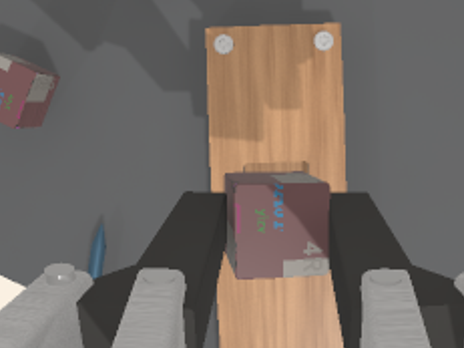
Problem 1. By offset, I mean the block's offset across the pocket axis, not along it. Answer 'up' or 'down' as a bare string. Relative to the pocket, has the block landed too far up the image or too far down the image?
up

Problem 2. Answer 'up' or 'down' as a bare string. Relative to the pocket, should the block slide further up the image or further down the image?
down

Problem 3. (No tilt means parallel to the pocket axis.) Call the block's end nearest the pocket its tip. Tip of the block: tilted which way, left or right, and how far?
11° to the left

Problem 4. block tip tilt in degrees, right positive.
-11

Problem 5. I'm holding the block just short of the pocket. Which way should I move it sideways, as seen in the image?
Right.

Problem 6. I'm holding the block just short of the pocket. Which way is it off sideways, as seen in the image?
Left.

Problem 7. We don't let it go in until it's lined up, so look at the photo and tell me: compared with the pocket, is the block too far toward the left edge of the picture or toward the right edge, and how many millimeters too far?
Toward the left edge, 2.9 mm
